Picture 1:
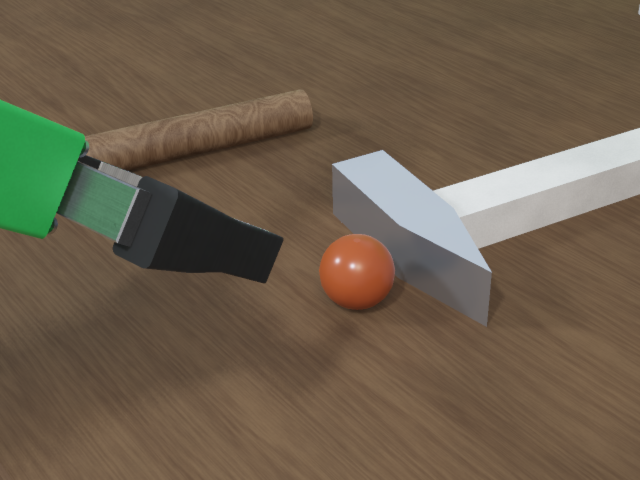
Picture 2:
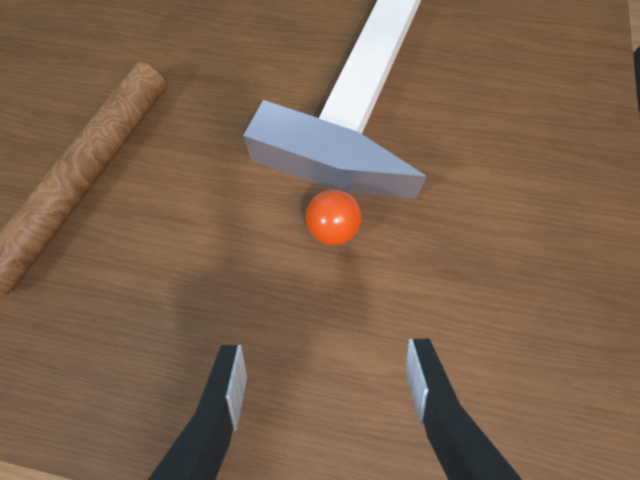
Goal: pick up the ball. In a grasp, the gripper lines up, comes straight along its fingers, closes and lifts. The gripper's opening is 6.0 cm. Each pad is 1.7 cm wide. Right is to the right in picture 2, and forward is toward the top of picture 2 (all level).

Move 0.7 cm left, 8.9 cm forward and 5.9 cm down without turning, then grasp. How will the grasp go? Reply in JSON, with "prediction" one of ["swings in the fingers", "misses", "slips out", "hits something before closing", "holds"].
{"prediction": "holds"}

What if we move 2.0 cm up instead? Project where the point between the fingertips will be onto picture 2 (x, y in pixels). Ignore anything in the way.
(325, 354)

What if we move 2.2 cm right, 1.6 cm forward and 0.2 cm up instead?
(384, 312)

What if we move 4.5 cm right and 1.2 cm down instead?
(440, 360)

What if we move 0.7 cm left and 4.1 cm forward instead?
(308, 252)
